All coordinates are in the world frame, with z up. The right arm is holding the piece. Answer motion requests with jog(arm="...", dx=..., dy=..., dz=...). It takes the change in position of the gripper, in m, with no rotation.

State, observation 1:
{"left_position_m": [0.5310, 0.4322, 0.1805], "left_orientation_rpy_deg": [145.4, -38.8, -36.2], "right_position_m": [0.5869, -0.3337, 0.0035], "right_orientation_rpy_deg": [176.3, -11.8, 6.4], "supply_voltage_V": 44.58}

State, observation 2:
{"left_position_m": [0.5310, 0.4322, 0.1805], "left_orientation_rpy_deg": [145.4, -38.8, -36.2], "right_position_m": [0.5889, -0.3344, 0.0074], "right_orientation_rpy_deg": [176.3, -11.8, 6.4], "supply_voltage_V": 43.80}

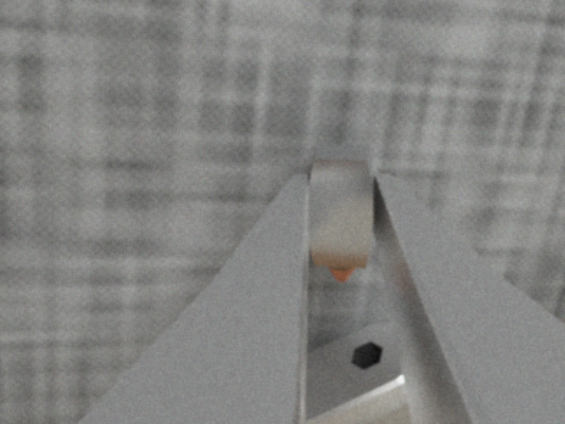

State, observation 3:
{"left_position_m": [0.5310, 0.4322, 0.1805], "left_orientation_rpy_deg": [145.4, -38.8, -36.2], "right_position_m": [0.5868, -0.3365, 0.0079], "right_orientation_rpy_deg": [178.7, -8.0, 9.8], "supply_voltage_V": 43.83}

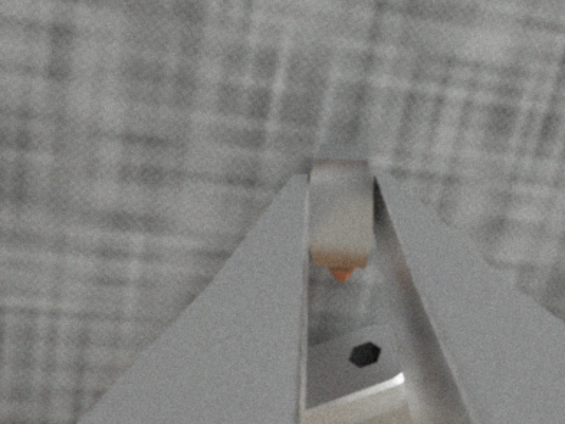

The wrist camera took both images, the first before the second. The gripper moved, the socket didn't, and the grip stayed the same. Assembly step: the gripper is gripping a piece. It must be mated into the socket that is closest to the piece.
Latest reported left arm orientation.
[145.4, -38.8, -36.2]
